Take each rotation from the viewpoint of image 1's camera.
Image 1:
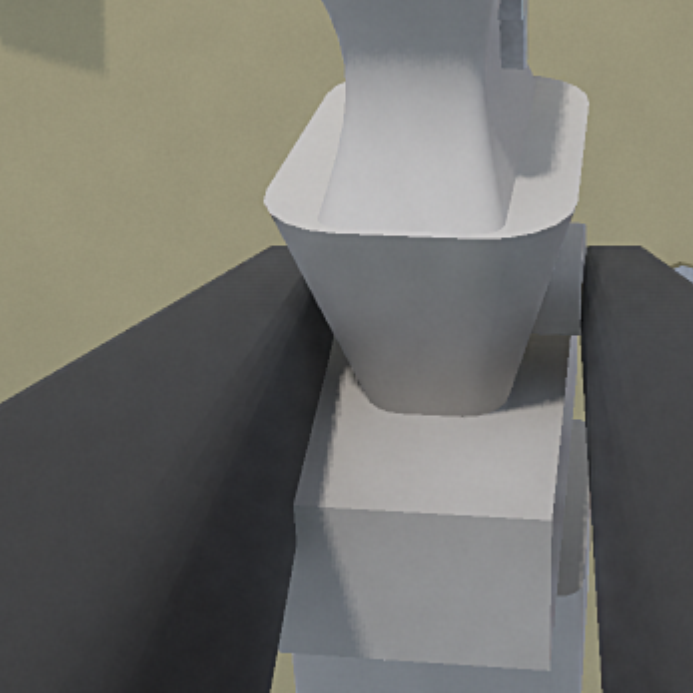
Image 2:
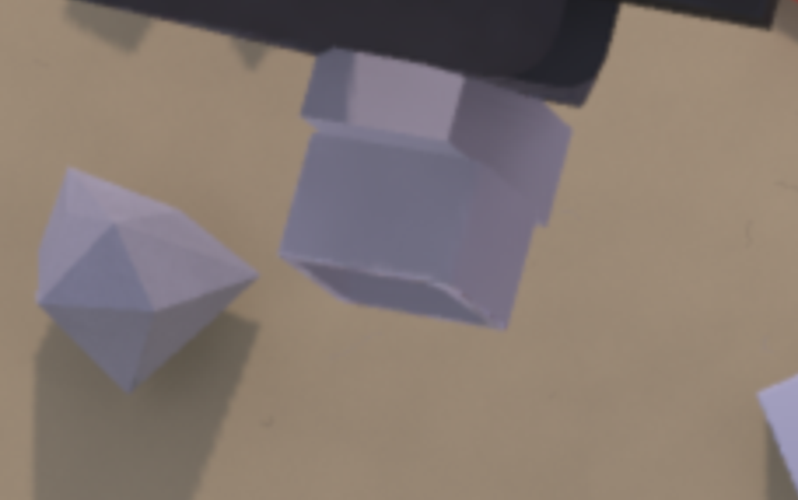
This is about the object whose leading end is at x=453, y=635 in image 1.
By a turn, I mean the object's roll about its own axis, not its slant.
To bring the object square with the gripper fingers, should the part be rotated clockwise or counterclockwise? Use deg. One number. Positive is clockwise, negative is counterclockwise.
-5
